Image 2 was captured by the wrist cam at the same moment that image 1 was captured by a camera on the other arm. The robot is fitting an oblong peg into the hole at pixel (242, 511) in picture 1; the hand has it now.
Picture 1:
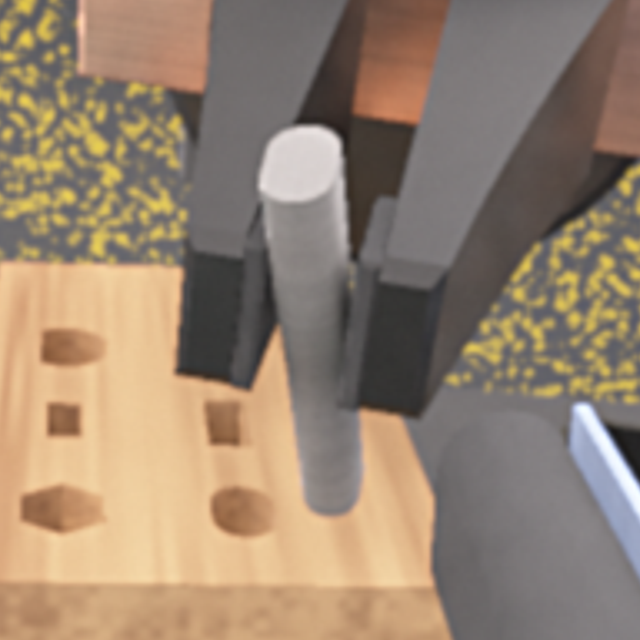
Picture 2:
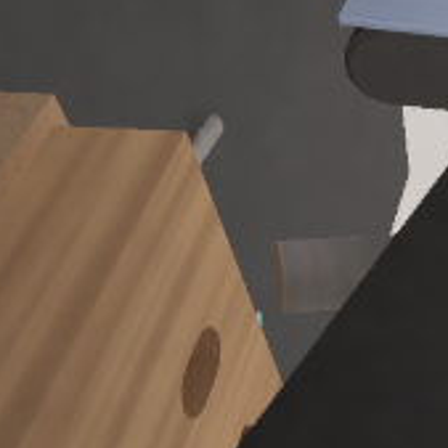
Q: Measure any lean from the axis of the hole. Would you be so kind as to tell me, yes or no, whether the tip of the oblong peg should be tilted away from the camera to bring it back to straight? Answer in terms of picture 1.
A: No
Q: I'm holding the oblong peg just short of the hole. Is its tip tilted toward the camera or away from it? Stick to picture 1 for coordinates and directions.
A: Away from the camera.
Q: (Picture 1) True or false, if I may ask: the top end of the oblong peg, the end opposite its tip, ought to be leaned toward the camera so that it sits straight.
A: False
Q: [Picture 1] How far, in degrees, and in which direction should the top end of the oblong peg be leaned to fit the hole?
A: 9° to the right
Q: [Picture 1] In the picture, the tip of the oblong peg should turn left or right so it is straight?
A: left
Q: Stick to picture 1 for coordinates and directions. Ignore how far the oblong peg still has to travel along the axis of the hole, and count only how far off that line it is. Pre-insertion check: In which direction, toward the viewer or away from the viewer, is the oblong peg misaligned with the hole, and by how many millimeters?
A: Toward the viewer, 5.4 mm
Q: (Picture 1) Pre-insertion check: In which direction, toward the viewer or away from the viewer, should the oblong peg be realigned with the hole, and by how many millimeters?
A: Away from the viewer, 5.4 mm
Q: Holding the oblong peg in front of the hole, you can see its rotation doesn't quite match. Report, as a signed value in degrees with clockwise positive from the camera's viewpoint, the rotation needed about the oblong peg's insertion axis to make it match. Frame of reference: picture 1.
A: -17 degrees
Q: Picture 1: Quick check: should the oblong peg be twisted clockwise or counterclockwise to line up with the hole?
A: counterclockwise
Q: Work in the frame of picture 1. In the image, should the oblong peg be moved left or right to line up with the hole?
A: Left
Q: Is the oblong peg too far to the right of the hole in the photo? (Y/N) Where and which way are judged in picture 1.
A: Y
